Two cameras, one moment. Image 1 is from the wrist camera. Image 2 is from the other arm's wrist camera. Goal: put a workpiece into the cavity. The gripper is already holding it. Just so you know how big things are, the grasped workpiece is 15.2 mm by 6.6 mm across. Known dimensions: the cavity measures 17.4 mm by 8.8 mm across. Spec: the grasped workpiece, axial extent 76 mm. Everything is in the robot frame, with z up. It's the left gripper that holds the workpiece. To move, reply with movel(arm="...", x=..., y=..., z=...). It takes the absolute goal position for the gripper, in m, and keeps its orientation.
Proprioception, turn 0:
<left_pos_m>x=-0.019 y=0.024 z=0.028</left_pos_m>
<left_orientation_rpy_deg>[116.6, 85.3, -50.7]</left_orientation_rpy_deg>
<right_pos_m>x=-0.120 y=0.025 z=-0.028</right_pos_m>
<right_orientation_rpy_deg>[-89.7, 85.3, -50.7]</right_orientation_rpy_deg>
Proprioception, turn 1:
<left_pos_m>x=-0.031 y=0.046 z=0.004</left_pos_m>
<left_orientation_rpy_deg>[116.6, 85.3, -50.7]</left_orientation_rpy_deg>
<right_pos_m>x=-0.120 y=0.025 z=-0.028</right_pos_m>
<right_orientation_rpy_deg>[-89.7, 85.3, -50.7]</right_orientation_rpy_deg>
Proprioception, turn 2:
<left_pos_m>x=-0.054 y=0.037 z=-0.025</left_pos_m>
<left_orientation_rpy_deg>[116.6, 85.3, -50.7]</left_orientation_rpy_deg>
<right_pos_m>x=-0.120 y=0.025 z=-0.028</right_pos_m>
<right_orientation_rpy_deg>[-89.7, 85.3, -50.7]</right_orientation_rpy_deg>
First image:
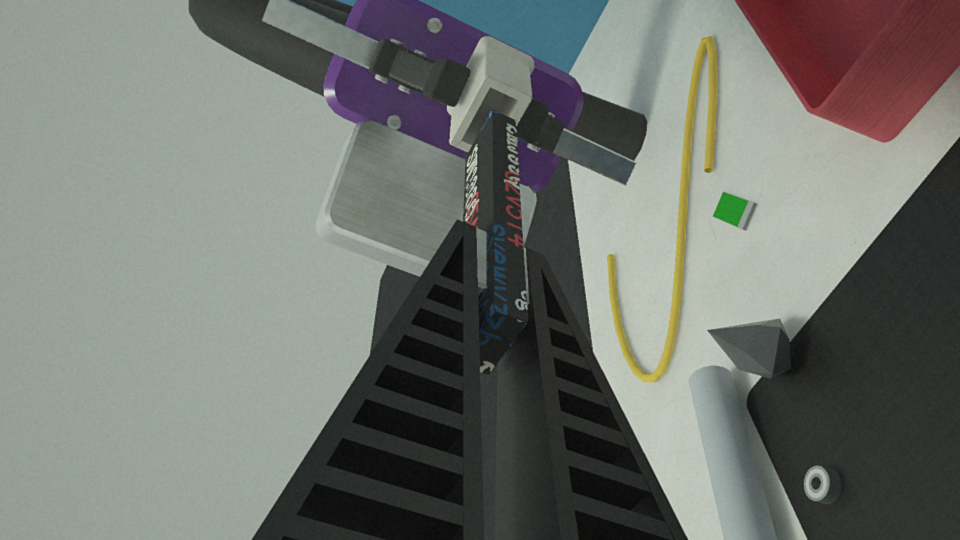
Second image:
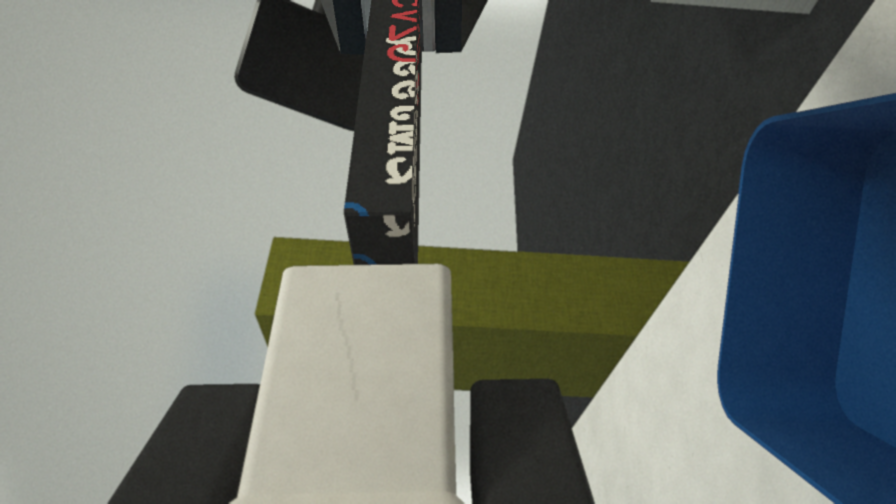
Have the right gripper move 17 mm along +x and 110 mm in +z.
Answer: movel(arm="right", x=-0.103, y=0.025, z=0.082)
